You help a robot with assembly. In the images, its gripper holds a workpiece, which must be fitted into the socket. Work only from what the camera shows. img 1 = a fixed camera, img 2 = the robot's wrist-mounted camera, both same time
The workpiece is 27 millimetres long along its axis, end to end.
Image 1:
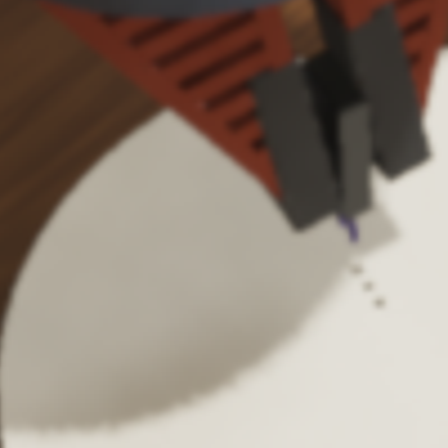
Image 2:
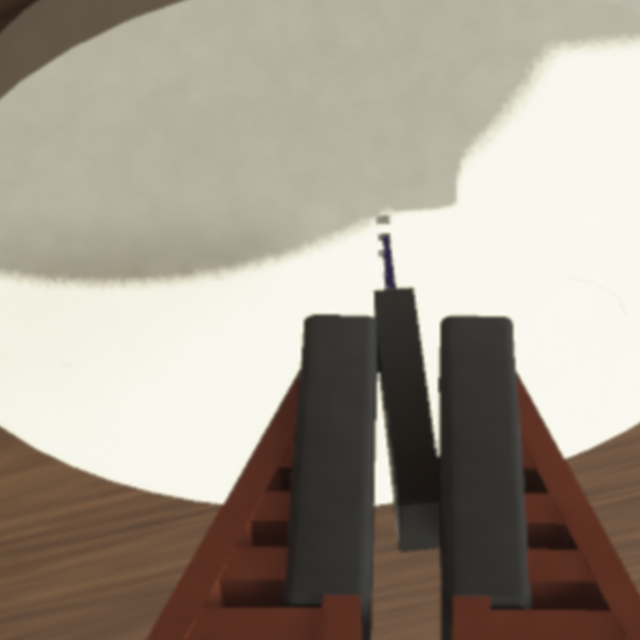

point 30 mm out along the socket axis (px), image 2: [419, 520]
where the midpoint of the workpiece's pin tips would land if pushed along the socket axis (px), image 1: [343, 255]
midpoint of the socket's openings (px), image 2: [383, 237]
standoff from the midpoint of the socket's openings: 6 mm
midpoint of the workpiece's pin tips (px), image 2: [386, 255]

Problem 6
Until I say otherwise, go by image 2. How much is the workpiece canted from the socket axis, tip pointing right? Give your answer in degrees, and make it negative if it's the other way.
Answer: 0
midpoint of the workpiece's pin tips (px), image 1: [341, 224]
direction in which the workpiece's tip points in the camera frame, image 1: [-0.04, 0.60, 0.80]
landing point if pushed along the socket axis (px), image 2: [379, 204]
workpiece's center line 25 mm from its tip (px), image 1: [335, 91]
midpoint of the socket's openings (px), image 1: [367, 286]
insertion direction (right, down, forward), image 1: [-0.04, 0.60, 0.80]
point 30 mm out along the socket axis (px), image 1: [361, 129]

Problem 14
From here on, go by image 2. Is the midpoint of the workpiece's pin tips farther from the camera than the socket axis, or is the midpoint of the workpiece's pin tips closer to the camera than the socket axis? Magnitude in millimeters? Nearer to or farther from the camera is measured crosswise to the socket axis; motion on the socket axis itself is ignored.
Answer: closer, 5 mm

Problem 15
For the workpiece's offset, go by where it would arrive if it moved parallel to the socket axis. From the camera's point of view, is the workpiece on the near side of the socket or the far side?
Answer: The near side.

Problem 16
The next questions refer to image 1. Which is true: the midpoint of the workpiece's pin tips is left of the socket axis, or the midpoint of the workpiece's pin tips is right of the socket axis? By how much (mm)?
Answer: left, 3 mm
